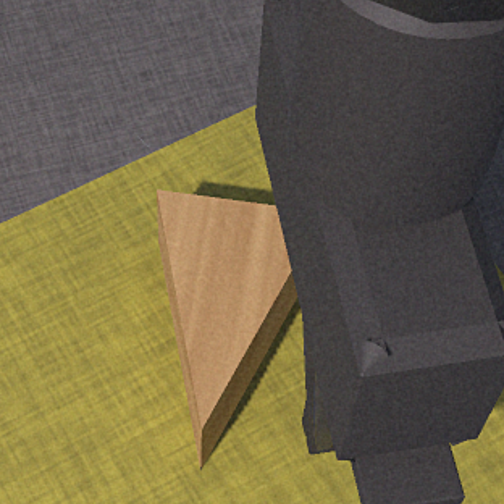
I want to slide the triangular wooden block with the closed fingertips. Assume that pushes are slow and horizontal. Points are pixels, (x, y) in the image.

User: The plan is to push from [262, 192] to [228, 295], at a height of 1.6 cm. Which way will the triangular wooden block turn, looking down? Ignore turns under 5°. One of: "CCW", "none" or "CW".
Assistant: none
